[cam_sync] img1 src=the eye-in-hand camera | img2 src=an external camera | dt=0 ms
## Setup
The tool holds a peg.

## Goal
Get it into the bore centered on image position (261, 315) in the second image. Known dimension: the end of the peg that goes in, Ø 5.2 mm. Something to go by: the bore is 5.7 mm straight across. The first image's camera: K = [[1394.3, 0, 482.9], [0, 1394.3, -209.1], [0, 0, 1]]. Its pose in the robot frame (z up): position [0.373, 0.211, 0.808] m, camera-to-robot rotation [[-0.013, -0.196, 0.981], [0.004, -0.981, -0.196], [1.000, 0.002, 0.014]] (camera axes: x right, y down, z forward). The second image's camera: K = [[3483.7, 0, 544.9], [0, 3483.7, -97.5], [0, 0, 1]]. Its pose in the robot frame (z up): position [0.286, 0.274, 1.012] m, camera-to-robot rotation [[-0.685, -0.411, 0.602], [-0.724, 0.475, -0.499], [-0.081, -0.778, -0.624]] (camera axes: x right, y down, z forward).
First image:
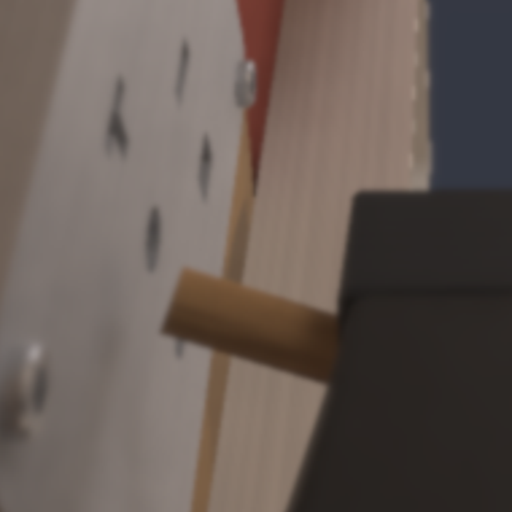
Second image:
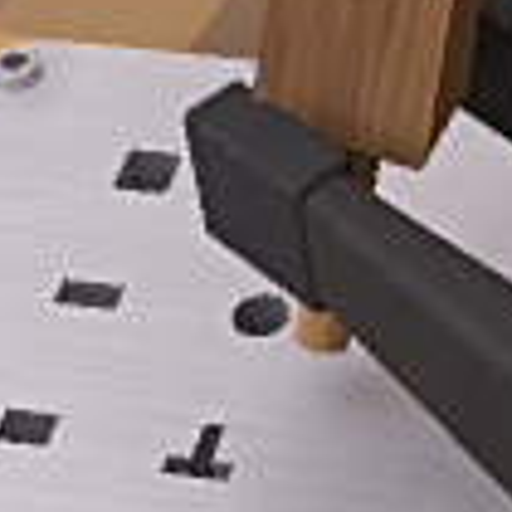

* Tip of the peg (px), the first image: [171, 299]
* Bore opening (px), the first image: [153, 239]
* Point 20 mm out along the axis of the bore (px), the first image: [386, 238]
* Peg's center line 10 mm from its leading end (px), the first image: [291, 337]
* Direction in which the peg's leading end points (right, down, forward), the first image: [-0.94, -0.33, -0.08]
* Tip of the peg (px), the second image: [321, 338]
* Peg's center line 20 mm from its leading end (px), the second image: [352, 149]
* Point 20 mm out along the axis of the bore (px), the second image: [232, 158]
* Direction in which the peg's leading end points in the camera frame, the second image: [-0.17, 0.89, 0.42]
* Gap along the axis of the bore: 4 mm
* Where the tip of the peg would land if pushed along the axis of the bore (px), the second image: [326, 365]
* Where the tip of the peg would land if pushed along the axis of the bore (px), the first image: [127, 299]
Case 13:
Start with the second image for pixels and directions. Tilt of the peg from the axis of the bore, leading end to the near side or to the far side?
Near side
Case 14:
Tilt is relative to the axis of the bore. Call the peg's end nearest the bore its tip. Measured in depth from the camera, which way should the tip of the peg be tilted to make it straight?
Away from the camera
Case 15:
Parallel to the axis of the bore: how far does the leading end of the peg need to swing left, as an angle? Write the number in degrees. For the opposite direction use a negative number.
-16.3
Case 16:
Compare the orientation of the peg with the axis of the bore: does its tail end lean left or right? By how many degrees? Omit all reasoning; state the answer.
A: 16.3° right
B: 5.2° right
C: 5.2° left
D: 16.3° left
A
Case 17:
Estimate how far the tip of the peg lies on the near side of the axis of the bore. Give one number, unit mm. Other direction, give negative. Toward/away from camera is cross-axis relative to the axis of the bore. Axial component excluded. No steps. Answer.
+8
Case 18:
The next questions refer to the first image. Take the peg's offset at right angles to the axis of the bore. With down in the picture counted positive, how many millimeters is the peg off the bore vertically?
5 mm
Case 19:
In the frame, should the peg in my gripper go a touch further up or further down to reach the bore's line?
up
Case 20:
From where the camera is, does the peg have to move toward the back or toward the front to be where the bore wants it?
back
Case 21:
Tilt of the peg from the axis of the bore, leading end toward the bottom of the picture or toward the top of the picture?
Up
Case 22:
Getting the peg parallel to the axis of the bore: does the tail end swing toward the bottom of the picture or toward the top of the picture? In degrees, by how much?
Up, 16.8°
